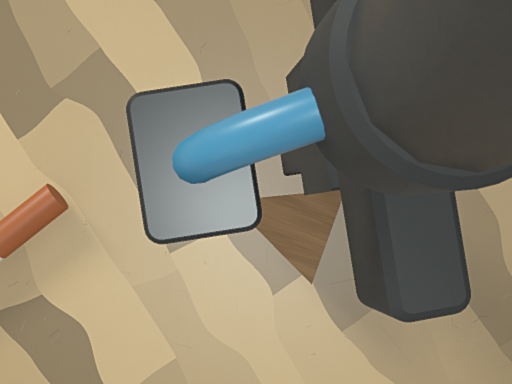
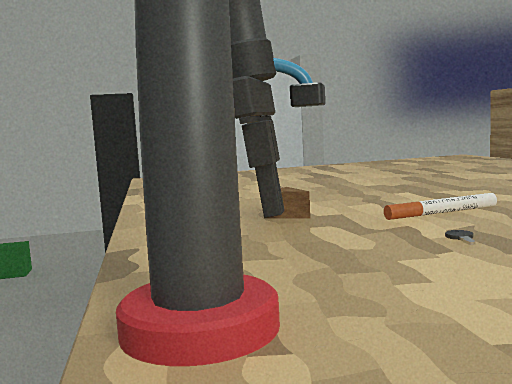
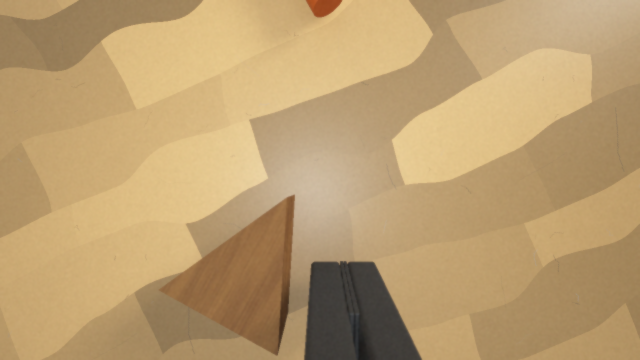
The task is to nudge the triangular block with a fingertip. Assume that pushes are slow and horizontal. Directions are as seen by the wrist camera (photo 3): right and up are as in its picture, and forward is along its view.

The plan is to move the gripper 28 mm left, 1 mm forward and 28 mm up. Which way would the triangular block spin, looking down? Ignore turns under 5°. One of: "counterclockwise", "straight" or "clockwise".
counterclockwise

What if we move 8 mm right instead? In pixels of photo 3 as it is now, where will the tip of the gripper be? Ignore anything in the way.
(362, 283)

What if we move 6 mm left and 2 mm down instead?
(329, 288)

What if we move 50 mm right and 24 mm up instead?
(458, 226)
